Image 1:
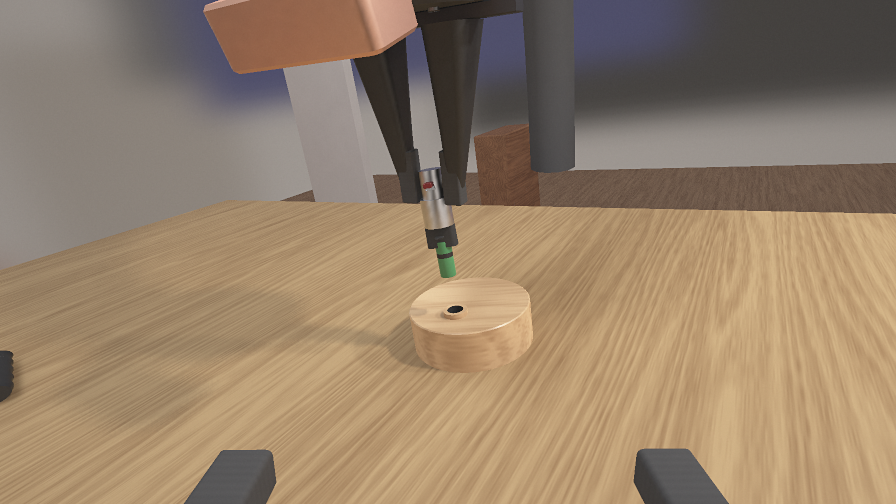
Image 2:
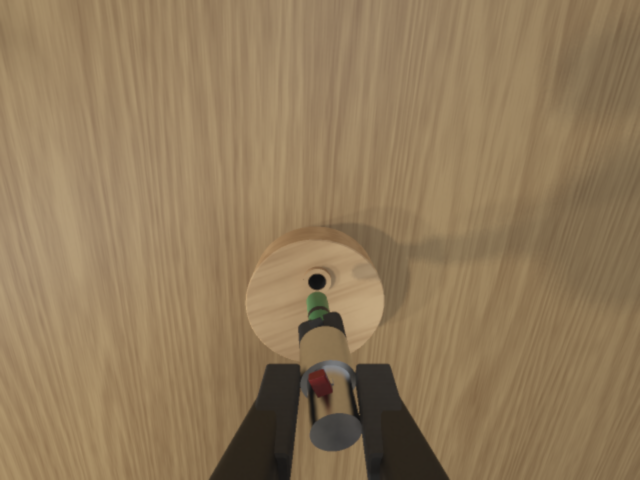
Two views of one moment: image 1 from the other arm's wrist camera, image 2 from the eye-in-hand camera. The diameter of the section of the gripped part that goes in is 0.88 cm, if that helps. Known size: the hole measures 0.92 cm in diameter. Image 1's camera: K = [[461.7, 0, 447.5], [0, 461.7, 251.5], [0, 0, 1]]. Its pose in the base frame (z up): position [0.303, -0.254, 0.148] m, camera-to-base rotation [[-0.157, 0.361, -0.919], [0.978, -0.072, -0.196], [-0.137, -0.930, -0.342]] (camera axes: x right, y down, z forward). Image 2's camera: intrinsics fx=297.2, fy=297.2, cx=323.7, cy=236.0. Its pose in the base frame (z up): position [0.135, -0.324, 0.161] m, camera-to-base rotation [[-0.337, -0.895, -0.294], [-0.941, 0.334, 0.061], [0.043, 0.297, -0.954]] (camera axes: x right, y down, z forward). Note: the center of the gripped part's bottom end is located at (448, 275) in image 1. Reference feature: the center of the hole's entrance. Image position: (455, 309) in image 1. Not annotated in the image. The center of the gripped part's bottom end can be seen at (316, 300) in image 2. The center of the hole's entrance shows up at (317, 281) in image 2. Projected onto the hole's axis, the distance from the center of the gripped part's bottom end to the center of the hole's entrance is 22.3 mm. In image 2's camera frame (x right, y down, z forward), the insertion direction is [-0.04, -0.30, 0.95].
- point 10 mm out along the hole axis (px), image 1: (452, 293)
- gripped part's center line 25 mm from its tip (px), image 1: (440, 231)
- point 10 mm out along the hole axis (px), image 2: (317, 291)
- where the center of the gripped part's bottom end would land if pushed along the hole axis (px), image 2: (316, 277)
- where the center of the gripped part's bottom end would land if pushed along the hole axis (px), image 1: (454, 311)

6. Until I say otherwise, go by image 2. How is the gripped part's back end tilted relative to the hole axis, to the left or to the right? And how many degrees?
3° right

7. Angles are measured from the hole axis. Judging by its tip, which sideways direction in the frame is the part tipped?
Left

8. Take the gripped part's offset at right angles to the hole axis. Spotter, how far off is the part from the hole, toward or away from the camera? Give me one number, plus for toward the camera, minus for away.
+3 mm

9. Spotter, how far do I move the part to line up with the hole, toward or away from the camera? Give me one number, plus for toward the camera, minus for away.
-3 mm

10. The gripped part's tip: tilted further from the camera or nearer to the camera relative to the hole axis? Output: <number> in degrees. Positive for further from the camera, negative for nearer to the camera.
-2

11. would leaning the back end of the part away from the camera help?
no

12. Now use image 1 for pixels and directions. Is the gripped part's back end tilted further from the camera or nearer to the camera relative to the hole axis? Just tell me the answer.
further
